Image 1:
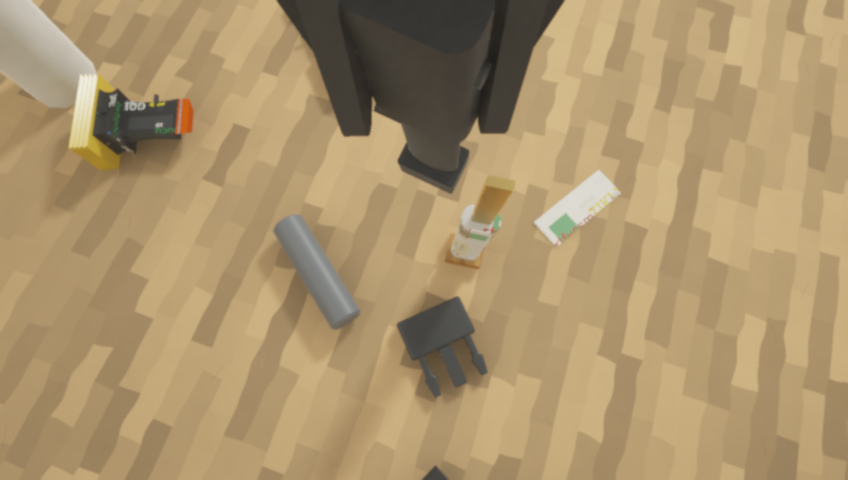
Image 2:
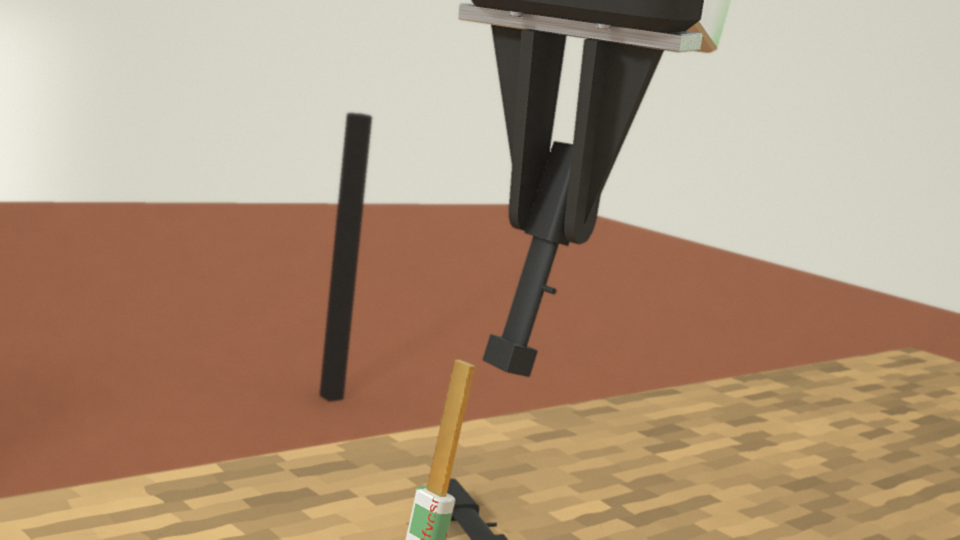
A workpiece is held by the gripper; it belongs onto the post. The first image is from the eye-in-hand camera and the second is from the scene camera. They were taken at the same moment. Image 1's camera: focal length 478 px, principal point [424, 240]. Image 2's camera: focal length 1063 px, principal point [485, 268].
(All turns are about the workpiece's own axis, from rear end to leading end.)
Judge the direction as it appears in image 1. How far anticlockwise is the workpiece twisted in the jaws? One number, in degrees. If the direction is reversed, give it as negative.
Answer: -27
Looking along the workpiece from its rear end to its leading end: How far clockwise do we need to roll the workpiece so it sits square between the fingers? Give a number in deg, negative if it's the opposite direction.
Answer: -27
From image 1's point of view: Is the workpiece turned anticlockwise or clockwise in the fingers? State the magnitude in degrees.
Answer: Clockwise, 27 degrees
